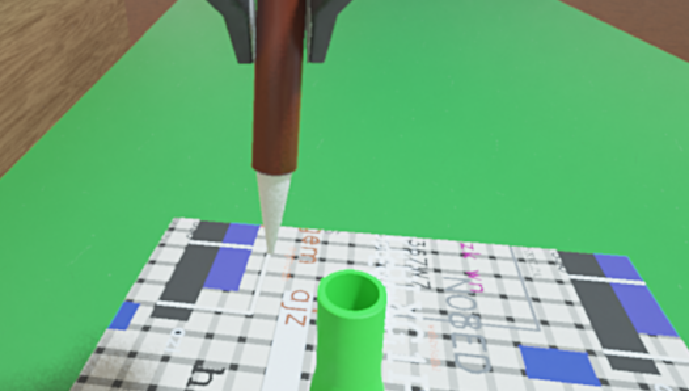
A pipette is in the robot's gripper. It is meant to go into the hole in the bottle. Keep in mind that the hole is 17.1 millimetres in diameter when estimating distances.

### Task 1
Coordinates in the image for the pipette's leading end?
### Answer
(270, 253)

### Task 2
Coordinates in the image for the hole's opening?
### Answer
(352, 291)

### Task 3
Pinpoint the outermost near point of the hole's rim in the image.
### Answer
(354, 311)

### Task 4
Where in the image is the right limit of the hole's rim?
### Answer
(380, 292)

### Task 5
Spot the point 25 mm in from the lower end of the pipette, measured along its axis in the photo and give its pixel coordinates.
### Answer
(273, 182)

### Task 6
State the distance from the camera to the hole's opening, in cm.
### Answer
17.6 cm

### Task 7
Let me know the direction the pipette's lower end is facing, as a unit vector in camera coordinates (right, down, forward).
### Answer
[-0.05, 0.96, 0.26]

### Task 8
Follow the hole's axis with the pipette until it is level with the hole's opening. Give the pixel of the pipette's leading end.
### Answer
(270, 261)

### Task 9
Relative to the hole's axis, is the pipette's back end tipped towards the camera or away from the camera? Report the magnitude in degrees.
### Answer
10° away

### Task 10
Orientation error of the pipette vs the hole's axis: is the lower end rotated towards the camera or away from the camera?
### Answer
Towards

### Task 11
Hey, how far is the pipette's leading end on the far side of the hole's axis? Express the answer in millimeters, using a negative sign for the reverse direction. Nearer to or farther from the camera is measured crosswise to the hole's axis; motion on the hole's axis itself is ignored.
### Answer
13.7

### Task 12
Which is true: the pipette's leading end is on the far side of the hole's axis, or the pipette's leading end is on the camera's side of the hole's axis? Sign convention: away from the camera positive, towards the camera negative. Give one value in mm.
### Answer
13.7

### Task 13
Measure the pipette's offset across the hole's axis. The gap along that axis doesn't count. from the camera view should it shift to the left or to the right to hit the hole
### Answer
to the right

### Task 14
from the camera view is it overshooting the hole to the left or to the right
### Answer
to the left

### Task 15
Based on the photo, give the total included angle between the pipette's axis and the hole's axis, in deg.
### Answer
11
